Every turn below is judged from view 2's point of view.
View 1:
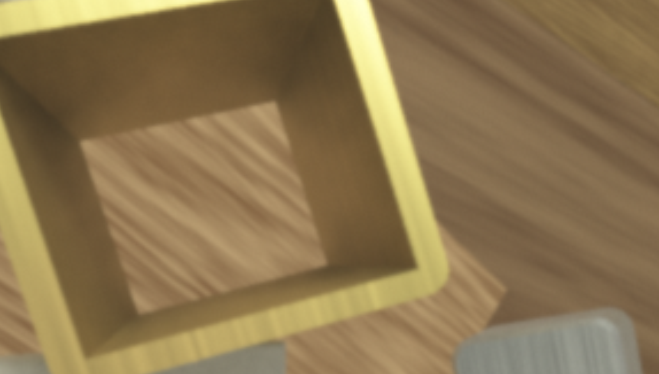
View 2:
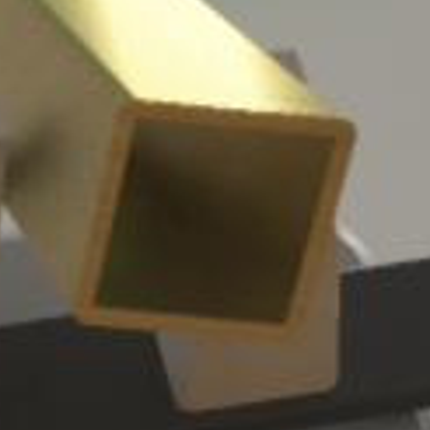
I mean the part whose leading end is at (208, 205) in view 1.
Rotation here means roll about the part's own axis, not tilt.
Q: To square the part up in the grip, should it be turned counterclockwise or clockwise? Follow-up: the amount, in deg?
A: 16° counterclockwise
